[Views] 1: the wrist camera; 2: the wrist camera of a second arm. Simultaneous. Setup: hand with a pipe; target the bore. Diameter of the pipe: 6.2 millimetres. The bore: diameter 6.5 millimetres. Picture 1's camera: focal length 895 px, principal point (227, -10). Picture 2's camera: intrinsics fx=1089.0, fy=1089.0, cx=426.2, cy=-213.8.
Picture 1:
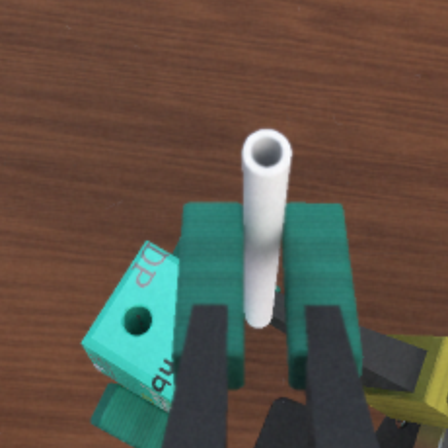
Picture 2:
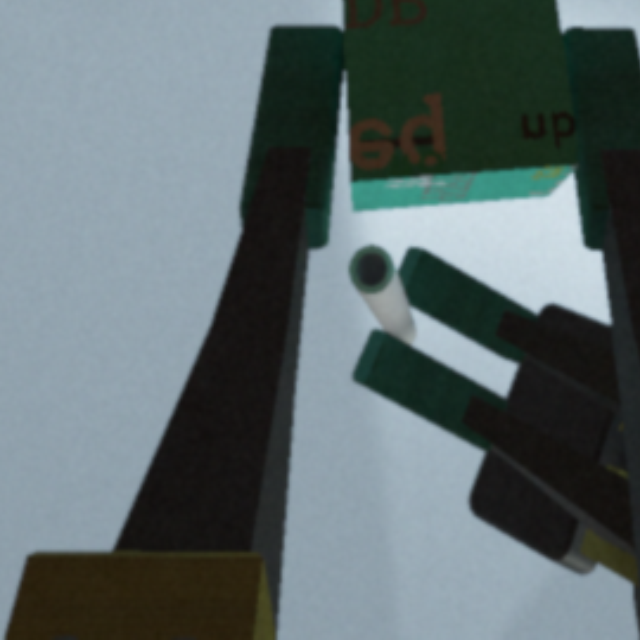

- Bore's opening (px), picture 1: (137, 319)
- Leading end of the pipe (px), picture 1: (258, 313)
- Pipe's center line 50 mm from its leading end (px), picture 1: (261, 257)
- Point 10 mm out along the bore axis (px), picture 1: (132, 307)
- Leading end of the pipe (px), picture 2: (371, 269)
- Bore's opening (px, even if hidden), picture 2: (463, 87)
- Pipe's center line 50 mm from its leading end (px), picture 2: (390, 307)
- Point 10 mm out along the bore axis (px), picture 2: (458, 103)
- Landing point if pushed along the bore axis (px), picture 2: (371, 268)
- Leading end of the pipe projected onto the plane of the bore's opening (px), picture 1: (258, 314)

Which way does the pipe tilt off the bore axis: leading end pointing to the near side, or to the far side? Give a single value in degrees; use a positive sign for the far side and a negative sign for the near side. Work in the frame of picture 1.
+5

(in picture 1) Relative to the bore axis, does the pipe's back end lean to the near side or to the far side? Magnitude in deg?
Near side, 5 deg

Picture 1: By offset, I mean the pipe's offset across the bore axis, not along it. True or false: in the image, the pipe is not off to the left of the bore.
True

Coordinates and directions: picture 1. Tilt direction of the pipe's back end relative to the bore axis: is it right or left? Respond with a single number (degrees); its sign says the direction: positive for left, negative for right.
+1

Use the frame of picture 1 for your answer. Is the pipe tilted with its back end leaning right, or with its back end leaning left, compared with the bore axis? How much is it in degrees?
Left, 1 deg
